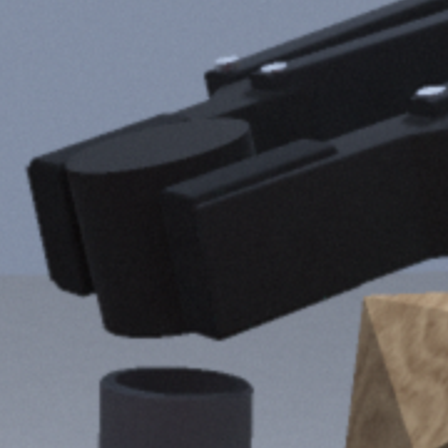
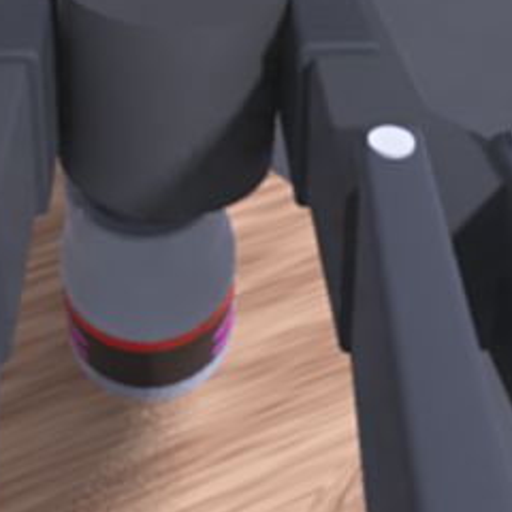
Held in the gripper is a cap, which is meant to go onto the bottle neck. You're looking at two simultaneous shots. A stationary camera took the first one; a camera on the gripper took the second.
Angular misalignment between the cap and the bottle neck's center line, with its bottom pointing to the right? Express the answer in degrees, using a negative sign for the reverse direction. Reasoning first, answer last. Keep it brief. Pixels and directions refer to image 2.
Bottom at (165, 147)
20 mm back along its center line: (171, 25)
If it were straight, that would be at (163, 49)
The difference has a component of 9.4 px to the right
At about 7.37 px/mm, that's 9.4 / 7.37 = 1.3 mm
Its rear end leans asin(1.3 / 20) = 4° that way, so its bottom points to the left
Final answer: -4
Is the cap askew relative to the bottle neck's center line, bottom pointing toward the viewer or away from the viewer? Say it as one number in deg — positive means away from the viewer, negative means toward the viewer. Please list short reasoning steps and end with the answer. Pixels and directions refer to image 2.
Bottom at (165, 147)
20 mm back along its center line: (171, 25)
If it were straight, that would be at (163, 49)
The difference has a component of 26.6 px away from the viewer
At about 5.3 px/mm, that's 26.6 / 5.3 = 5.0 mm
Its rear end leans asin(5.0 / 20) = 14° that way, so its bottom points toward the viewer
Final answer: -14
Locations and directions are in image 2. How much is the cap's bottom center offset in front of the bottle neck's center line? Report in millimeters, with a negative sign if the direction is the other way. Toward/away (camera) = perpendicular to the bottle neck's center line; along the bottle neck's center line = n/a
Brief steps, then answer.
Image 2: bottom at (165, 147), bottle neck at (144, 168)
Image 1: bottom at (194, 307), bottle neck at (176, 381)
Let g be the gap along the axis, d the offset away from image 2's camera, and s the offset to the right in image 2
s ≈ 3.2 mm
In image 2 it looks 2.8 mm out along the axis: 0.62 g + 0.78 d - 0.01 s = 2.8
In image 1 it looks 12.4 mm out along the axis: 0.98 g - 0.12 d + 0.17 s = 12.4
Solving: g = 11.4 mm, d = -5.5 mm
Final answer: 5.5
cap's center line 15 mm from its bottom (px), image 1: (174, 222)
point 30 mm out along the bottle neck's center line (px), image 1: (181, 202)
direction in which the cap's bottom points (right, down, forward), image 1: [0.24, 0.96, 0.12]
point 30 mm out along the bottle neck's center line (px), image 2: (138, 28)
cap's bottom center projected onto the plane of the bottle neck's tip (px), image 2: (166, 197)
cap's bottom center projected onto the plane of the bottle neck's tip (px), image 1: (192, 375)
